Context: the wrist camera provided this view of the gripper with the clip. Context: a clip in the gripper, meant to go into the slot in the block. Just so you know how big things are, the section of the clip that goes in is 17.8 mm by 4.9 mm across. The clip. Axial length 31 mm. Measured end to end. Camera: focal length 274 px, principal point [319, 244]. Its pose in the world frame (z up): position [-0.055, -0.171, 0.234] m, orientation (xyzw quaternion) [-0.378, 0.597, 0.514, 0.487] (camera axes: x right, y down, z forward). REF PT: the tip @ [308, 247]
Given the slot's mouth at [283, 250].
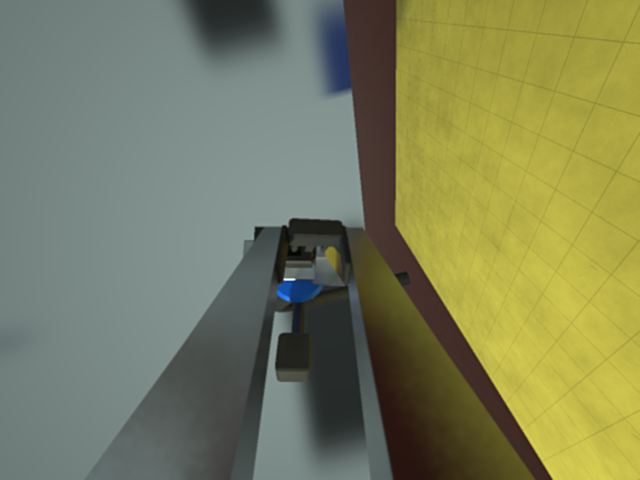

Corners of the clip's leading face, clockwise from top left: [292, 241], [324, 243], [324, 252], [292, 251]
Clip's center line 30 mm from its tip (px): [315, 228]
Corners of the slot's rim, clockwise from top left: [266, 245], [301, 245], [301, 256], [265, 255]
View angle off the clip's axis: 16 degrees
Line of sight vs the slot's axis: 12 degrees
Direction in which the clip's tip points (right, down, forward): [-0.14, 0.26, 0.96]

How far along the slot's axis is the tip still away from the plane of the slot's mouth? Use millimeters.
Hard to tell when looking along the axis: roughly 0 to 11 mm. A look from the side would help.
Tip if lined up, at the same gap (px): [282, 248]
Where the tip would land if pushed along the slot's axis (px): [308, 249]

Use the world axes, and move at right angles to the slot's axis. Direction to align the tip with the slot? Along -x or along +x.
+x

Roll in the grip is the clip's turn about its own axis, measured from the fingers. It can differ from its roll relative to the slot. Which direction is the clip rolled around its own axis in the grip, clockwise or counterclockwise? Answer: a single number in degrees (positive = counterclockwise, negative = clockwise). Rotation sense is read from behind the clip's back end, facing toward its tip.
0

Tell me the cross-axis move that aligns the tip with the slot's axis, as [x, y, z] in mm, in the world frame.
[2.6, -1.0, 12.7]

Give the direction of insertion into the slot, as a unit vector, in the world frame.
[0.00, 1.00, 0.08]

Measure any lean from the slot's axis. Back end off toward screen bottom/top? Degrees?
Toward screen top, 3°

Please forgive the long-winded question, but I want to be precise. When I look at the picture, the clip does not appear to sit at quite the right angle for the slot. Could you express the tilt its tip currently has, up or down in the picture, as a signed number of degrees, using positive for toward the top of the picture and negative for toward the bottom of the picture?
-3°

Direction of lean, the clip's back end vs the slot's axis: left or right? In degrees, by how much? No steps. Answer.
Right, 7 degrees
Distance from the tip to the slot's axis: 13 mm
